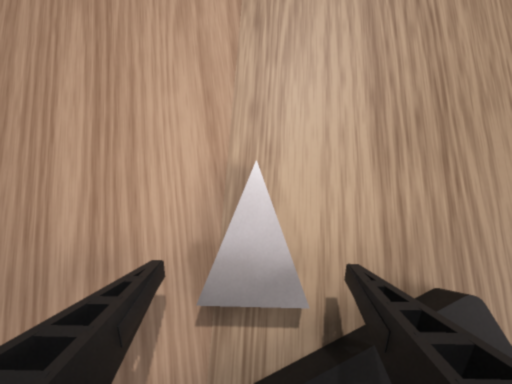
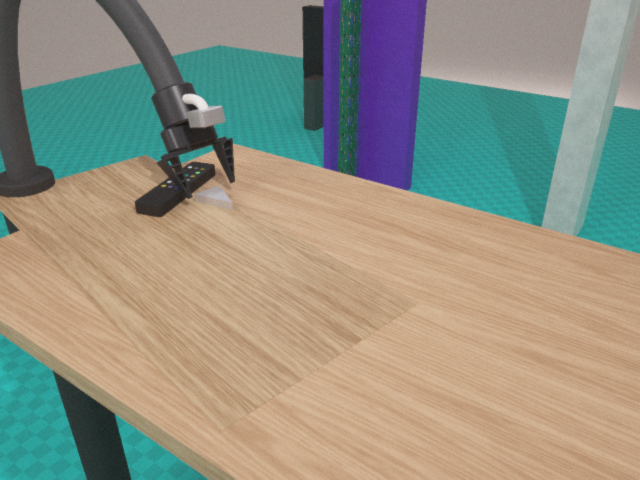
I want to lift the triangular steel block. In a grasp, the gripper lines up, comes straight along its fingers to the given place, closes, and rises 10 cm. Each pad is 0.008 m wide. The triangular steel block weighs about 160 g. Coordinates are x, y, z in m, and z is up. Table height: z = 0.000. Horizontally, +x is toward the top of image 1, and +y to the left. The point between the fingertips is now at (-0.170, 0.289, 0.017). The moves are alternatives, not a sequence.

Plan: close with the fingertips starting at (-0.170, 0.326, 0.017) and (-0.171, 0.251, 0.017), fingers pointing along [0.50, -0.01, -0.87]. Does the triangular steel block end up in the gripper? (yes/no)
no

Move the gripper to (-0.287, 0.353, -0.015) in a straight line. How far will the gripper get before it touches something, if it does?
About 0.025 m

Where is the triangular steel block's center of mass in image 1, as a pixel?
(254, 253)

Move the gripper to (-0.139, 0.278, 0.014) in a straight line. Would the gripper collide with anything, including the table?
No.

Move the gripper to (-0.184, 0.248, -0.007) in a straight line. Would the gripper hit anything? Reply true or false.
true

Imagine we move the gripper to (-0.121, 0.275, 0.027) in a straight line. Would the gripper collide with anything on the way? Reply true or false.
false

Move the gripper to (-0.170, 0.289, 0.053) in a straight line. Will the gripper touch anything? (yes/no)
no
